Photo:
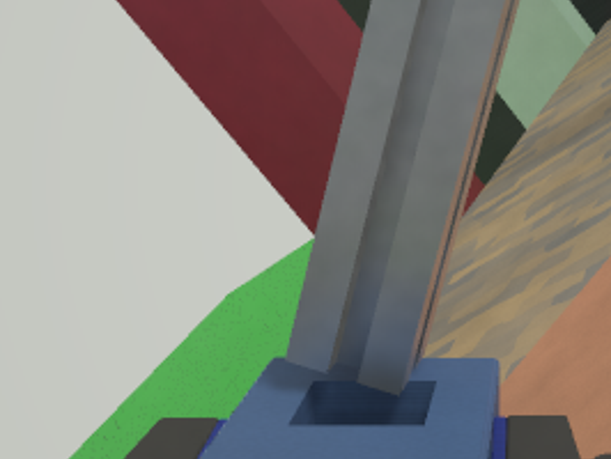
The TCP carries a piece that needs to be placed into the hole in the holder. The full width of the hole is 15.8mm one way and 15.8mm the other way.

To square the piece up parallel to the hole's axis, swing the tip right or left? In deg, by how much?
right, 15 degrees
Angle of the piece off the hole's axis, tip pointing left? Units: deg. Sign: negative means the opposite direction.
15
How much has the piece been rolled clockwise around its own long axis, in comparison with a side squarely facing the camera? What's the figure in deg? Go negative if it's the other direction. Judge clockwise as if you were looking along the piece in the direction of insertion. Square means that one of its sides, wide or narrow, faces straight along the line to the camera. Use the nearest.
9
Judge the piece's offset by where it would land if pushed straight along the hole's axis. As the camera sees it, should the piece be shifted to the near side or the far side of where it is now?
the near side
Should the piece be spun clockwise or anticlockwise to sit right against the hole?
anticlockwise
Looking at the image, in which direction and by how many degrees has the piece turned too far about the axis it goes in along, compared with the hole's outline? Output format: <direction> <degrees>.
clockwise 6
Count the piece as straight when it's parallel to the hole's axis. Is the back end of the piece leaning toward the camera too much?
Yes
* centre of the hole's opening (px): (366, 402)
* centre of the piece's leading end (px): (357, 357)
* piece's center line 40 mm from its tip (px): (433, 62)
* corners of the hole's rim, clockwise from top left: (313, 381), (436, 381), (424, 425), (287, 425)
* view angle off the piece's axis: 67 degrees
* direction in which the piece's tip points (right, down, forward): [-0.27, 0.94, 0.23]
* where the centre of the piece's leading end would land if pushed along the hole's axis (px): (357, 375)
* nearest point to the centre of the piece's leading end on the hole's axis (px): (365, 382)
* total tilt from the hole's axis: 16 degrees
